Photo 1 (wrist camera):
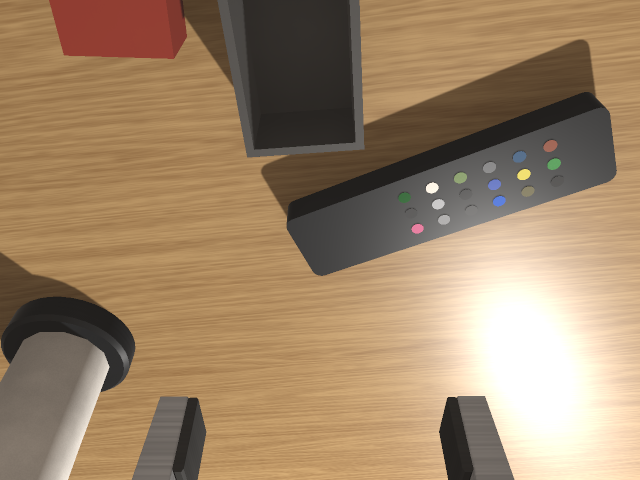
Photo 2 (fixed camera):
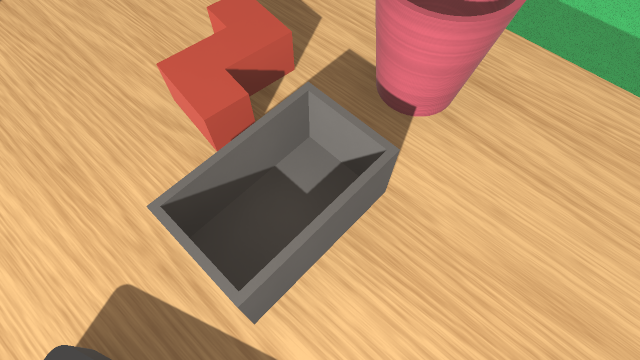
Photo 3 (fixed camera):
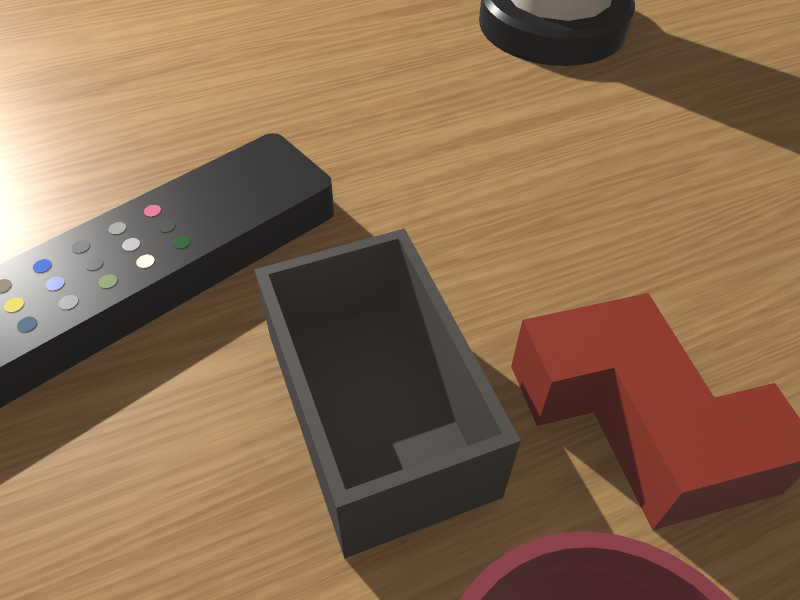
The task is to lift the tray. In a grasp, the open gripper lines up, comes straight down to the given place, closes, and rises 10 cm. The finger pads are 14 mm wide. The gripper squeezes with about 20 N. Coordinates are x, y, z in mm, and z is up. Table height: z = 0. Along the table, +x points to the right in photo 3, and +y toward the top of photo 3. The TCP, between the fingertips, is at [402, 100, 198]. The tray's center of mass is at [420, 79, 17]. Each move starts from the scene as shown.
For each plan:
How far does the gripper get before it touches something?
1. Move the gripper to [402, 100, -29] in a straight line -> About 157 mm
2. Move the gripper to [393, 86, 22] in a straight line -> All the way
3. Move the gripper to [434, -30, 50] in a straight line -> About 165 mm
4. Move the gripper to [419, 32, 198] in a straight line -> All the way
